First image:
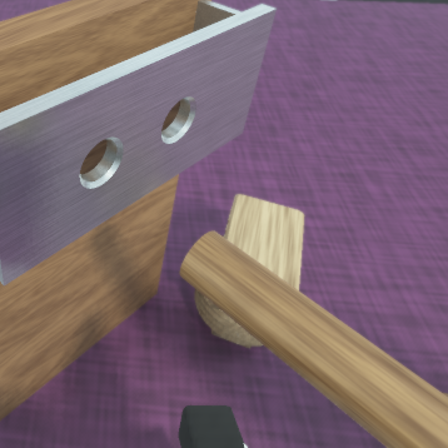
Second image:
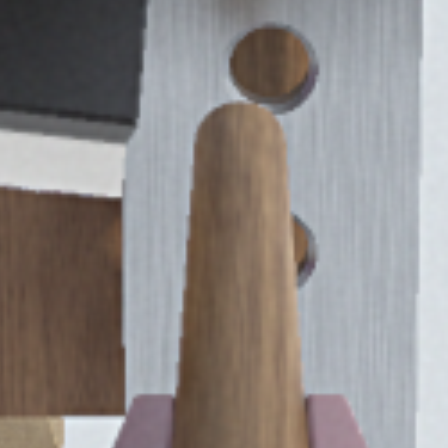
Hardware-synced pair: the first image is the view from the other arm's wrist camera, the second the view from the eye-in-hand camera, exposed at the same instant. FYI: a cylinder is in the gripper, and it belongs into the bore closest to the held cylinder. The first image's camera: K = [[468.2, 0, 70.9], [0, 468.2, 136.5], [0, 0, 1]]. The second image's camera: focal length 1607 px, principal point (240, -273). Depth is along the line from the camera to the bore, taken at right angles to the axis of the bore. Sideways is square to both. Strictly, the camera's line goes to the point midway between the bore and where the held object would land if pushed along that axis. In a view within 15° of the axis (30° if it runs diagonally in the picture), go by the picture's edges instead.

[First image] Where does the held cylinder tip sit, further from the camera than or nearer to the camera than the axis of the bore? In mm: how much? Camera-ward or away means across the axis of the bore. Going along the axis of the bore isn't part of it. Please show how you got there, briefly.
The first image: tip at (198, 254), bore at (102, 163)
The second image: tip at (240, 145), bore at (269, 69)
Let g be the gap along the axis, d the offset away from the first image's camera, and s the offset downward in the first image
s ≈ 3.3 mm
In the first image it looks 27.8 mm out along the axis: 0.84 g + 0.55 d - 0.01 s = 27.8
In the second image it looks -4.4 mm across the axis (right is positive): -0.81 d - 0.59 s = -4.4
Solving: g = 31.2 mm, d = 3.0 mm
Answer: further, 3.0 mm

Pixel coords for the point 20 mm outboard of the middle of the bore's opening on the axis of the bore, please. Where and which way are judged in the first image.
(163, 208)

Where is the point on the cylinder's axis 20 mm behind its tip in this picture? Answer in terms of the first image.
(285, 321)

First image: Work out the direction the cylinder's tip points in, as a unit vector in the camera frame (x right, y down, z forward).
[-0.64, -0.46, 0.62]

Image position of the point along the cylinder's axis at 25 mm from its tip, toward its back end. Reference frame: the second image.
(240, 229)

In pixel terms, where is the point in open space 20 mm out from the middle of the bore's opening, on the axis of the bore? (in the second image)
(272, 118)

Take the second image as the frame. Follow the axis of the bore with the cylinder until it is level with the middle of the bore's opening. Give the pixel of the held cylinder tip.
(240, 64)

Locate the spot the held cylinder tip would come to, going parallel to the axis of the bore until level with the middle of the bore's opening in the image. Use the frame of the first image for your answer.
(99, 178)

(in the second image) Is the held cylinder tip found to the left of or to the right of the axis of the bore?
left

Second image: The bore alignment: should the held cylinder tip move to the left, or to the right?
right
